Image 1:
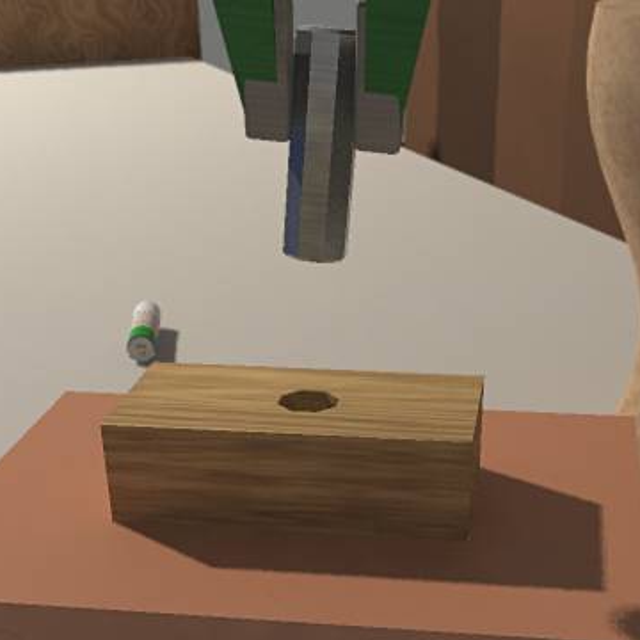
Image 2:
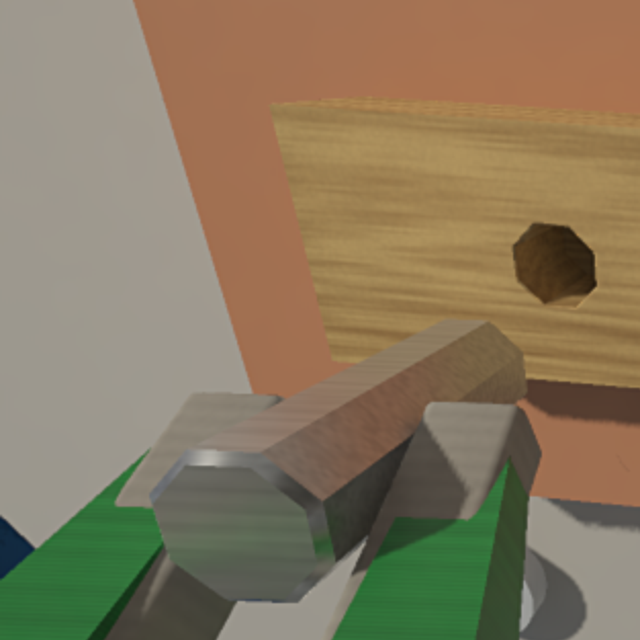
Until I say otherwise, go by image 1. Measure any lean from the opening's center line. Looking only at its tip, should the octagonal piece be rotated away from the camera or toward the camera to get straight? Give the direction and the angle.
Away from the camera, 4°

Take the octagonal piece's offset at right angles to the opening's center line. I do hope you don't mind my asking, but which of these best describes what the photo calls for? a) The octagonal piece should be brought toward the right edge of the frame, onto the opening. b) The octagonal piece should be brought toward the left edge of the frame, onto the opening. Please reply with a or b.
b

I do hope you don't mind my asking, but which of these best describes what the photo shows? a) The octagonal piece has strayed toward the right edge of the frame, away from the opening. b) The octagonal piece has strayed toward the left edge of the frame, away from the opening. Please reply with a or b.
a

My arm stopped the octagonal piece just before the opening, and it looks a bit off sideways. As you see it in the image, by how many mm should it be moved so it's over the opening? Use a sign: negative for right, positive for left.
+1.9 mm

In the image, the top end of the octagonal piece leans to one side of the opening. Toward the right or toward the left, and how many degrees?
Toward the right, 6°

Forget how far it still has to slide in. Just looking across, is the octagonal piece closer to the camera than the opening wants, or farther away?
closer

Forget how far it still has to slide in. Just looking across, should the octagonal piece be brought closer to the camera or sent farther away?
farther away

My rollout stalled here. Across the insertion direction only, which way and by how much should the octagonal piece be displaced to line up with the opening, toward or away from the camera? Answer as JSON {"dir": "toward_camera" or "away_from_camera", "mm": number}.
{"dir": "away_from_camera", "mm": 4.4}
